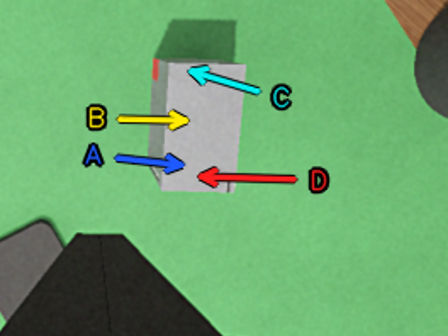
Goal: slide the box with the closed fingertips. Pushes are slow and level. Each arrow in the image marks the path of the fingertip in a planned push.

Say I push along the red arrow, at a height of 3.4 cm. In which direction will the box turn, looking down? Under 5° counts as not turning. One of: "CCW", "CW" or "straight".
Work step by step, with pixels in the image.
The push goes from (294, 179) to (201, 176).
In the image, it goes mostly left.
The center of mass is at (190, 120).
The push's line passes below the center of mass.
Pushing left, below the center of mass, turns it clockwise.
Answer: CW
